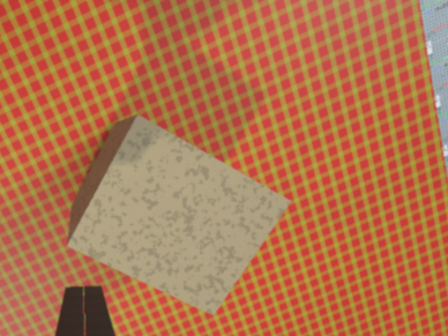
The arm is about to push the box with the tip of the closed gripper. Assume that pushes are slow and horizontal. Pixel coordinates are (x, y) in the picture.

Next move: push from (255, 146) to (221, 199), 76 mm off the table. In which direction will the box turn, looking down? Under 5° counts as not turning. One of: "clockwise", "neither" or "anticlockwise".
clockwise
